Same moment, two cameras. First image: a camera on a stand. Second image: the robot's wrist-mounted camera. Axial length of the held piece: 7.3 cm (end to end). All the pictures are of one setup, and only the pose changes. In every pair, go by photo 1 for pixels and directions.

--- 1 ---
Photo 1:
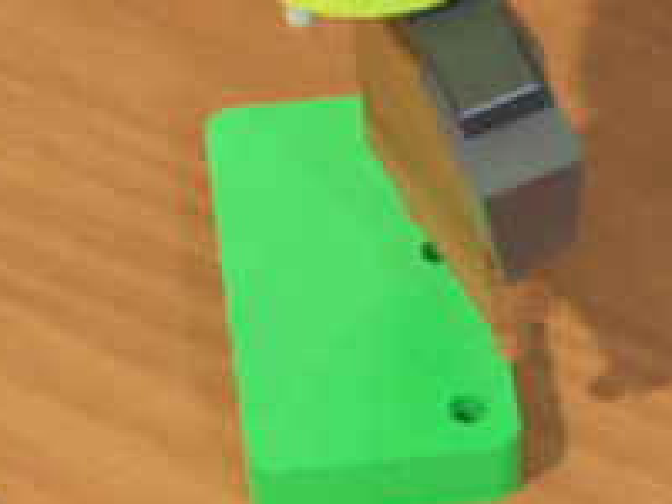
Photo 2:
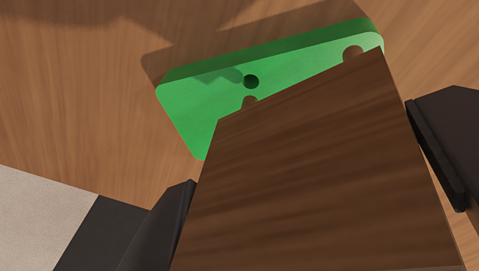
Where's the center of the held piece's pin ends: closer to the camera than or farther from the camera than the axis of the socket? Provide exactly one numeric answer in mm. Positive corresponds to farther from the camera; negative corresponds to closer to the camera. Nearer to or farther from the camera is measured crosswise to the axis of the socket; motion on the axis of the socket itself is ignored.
1.1
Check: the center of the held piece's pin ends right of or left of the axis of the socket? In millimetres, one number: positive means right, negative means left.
2.5
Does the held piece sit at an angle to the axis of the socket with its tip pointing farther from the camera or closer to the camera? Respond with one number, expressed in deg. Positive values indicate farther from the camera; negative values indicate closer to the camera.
-3
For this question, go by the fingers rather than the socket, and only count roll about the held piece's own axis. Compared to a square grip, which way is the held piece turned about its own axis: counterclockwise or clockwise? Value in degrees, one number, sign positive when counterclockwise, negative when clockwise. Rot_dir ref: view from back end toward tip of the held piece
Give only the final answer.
4
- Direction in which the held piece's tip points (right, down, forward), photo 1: [0.05, 0.61, 0.79]

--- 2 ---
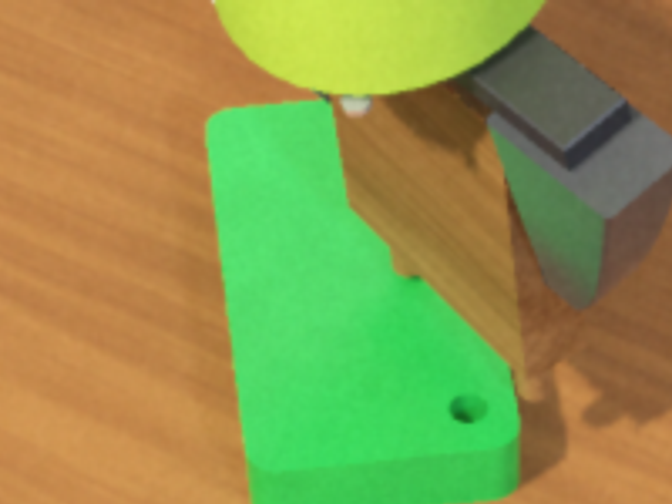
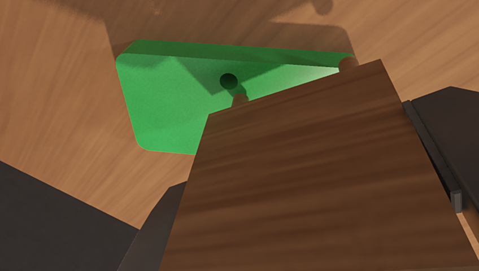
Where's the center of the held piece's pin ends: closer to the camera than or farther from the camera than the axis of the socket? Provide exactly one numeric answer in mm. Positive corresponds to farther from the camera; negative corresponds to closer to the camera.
-2.7
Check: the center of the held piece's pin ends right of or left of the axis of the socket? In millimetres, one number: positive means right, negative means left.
3.3
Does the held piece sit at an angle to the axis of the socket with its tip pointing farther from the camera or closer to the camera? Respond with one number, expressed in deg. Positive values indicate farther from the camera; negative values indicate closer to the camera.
0
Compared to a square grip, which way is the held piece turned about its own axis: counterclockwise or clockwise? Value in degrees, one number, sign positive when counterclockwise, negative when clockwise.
-5
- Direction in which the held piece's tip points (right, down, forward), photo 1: [0.07, 0.58, 0.81]

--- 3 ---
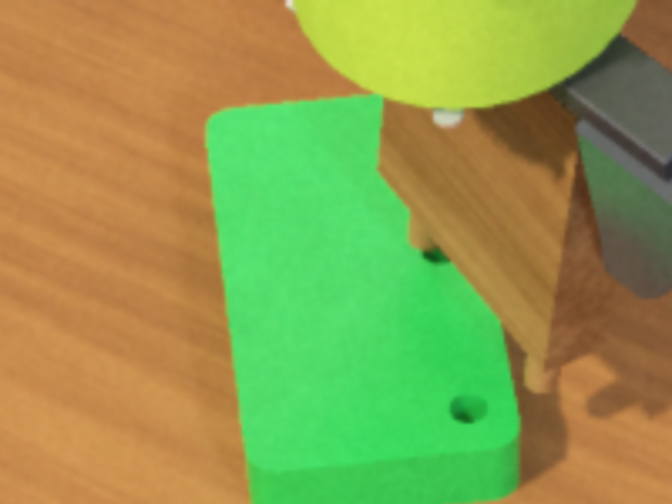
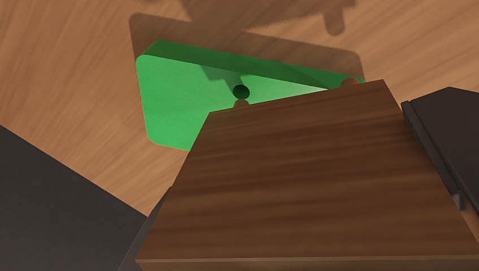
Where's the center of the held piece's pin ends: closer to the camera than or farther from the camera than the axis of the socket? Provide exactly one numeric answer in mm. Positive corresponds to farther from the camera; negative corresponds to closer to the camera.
0.9
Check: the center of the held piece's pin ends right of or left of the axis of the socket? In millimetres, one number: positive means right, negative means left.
5.3
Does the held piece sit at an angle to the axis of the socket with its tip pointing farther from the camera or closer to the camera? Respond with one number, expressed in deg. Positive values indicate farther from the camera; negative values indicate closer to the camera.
0
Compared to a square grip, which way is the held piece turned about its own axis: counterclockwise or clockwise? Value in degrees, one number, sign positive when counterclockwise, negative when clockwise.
-13
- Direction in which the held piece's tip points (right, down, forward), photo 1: [-0.10, 0.58, 0.81]
